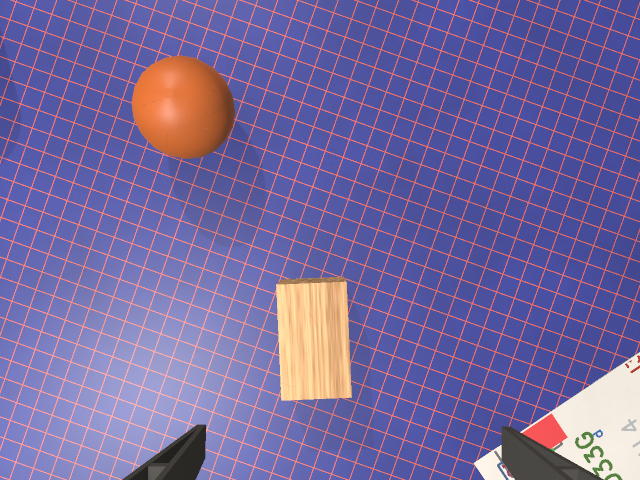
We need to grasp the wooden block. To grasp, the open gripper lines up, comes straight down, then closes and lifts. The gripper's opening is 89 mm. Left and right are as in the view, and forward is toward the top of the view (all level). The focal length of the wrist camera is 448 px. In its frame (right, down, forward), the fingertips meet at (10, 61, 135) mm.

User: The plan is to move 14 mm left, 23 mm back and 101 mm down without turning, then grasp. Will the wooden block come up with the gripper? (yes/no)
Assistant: no

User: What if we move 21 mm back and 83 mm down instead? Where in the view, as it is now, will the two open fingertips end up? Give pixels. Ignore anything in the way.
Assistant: (249, 406) and (432, 407)

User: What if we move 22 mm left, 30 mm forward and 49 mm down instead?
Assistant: (183, 312) and (399, 314)

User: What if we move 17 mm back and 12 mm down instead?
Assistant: (215, 475) and (486, 477)

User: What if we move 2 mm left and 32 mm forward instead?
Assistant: (198, 335) and (494, 337)
